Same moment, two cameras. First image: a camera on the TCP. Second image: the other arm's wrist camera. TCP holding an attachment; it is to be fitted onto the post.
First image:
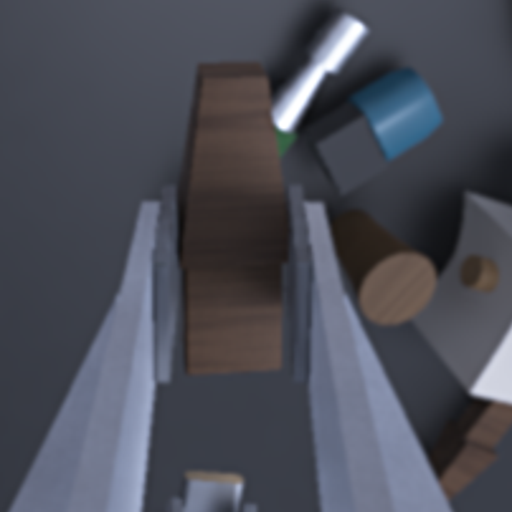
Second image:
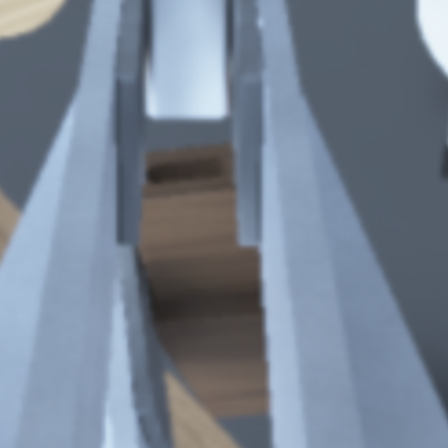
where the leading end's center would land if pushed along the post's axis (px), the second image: [185, 70]
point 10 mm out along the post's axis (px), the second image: [188, 167]
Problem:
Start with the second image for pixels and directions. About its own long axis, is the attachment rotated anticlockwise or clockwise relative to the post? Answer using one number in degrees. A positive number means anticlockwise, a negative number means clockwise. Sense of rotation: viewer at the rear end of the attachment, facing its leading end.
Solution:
+1
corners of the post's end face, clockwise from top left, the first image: [184, 470], [241, 475], [243, 484], [185, 479]
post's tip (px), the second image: [188, 109]
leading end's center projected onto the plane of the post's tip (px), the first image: [211, 455]
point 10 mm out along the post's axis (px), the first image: [224, 422]
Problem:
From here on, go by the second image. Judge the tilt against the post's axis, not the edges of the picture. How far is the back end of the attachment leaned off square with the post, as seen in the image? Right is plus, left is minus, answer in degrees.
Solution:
10°
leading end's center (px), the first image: [230, 360]
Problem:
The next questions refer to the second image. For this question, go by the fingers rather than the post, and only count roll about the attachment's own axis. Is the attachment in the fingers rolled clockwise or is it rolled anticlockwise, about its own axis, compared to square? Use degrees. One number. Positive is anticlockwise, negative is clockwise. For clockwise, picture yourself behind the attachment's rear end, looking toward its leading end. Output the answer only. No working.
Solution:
+7
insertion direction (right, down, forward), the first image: [-0.18, 0.94, 0.29]
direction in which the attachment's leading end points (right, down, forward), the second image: [-0.17, -0.75, -0.63]
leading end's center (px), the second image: [185, 170]
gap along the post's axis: 18 mm
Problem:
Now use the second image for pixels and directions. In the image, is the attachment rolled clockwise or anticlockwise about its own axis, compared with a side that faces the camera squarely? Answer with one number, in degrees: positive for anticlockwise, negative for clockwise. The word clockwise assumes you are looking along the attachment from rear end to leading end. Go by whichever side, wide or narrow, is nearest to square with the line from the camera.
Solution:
+12
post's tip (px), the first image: [213, 477]
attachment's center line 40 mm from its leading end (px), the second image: [235, 359]
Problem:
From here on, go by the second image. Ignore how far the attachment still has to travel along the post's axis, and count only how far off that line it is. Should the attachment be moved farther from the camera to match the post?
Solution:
No
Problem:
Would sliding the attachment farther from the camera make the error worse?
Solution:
Yes
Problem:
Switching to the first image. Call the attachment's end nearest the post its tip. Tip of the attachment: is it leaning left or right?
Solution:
Right.
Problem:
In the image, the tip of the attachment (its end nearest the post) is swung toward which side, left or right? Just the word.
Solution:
right
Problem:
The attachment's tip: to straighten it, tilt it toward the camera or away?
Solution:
Toward, by 2°.
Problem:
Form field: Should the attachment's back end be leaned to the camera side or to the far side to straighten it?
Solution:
The back end should be leaned 2° to the far side.
